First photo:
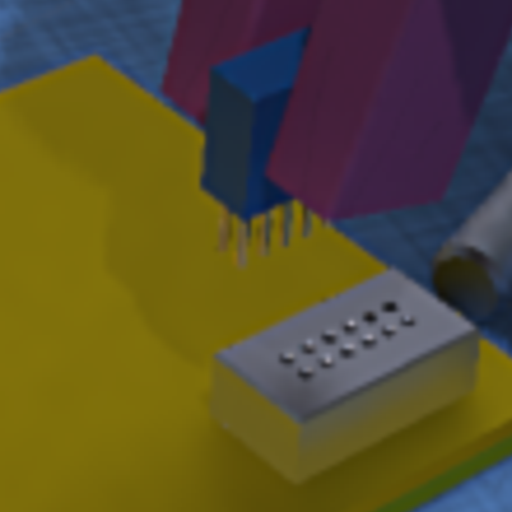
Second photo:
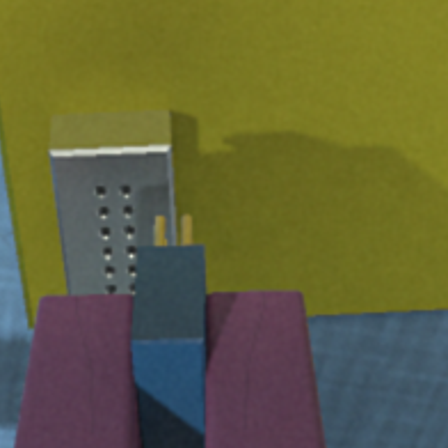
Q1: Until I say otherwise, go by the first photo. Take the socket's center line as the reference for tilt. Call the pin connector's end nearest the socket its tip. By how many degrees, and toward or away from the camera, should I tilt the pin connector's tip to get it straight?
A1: 2 degrees, toward the camera.

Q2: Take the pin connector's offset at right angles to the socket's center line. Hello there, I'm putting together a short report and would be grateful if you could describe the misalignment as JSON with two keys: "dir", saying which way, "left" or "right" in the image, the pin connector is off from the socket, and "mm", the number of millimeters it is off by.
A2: {"dir": "left", "mm": 6.6}

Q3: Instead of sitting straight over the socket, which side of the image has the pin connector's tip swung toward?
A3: Left

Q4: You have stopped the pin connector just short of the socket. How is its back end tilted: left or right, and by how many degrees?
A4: Right, 2°

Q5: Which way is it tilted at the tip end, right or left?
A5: left

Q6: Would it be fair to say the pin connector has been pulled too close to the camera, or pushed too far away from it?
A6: pushed
